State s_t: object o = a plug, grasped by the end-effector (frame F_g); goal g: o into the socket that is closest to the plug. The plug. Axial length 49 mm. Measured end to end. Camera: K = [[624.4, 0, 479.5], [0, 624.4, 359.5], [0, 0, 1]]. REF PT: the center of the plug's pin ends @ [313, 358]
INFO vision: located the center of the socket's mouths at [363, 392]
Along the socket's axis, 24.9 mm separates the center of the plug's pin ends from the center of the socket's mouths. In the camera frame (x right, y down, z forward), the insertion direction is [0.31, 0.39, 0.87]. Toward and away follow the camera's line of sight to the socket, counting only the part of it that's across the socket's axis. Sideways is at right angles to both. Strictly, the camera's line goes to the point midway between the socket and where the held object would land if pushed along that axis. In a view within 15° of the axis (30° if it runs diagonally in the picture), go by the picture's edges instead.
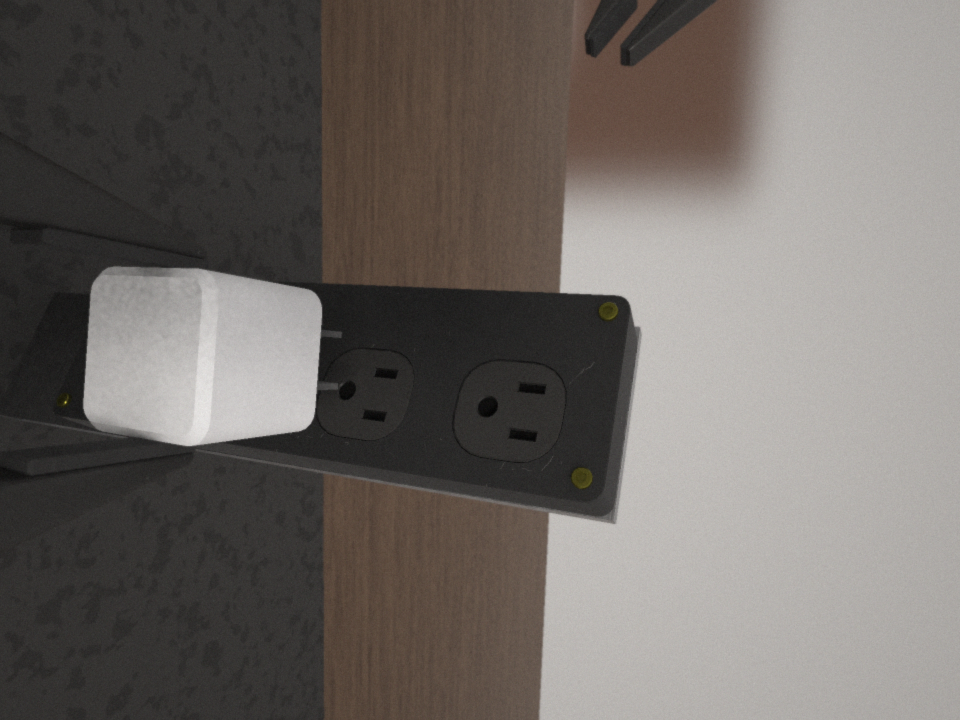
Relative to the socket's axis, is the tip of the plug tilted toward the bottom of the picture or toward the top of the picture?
Up

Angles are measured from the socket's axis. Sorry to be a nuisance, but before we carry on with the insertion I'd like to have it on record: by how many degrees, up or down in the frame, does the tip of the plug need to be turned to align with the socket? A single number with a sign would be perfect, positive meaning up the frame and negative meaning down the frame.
-20.4°

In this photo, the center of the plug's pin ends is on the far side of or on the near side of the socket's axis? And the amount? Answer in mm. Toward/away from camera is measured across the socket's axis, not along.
Far side, 1.2 mm

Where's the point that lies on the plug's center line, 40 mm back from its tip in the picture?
[182, 354]

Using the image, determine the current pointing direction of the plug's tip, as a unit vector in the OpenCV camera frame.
[0.38, 0.02, 0.92]

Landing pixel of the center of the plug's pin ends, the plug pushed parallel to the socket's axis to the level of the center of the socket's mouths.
[360, 391]

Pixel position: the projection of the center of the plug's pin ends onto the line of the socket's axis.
[317, 358]

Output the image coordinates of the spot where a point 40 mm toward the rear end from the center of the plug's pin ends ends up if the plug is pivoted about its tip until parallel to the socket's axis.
[203, 279]

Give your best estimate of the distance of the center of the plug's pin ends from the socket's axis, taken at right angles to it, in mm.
1.3 mm

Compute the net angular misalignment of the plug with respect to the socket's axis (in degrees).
22.0 degrees
